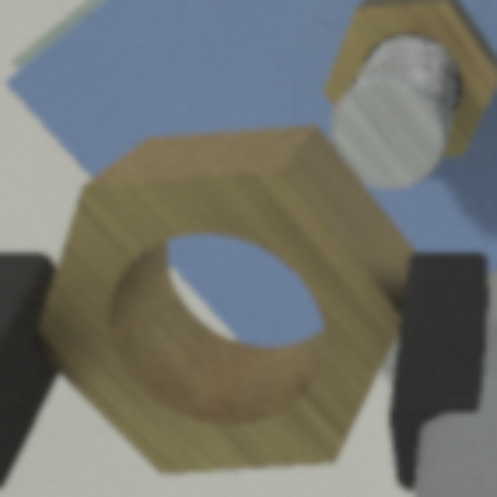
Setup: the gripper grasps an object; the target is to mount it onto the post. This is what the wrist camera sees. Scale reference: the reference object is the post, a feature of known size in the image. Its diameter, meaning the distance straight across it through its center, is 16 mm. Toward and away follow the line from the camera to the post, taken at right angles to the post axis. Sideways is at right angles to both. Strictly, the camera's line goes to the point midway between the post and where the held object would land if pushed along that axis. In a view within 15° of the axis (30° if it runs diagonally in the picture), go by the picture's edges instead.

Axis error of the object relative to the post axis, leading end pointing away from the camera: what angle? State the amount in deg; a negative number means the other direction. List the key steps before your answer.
If it were straight, the object would be seen about 28° from end-on
It's seen about 28° from end-on
Its tail end leans 28 - 28 = 0°
Answer: 0
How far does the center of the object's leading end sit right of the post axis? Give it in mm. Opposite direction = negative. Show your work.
Leading end at [259, 265], post at [387, 135]
Gap along the axis ≈ 42.8 mm
Pushed straight on, it lands at [338, 138]
Its miss has a component of 41.6 px left
Scale that way ≈ 7.62 px/mm
Offset = 41.6 / 7.62 = 5.5 mm
Answer: -5.5
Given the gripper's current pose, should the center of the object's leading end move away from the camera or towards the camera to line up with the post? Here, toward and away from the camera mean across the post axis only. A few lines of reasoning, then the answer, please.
Leading end at [259, 265], post at [387, 135]
Gap along the axis ≈ 42.8 mm
Pushed straight on, it lands at [338, 138]
Its miss has a component of 26.4 px away from the camera
Scale that way ≈ 7.11 px/mm
Offset = 26.4 / 7.11 = 3.7 mm
Answer: Towards
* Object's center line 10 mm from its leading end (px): [229, 313]
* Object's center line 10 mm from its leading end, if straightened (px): [229, 313]
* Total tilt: 0 degrees
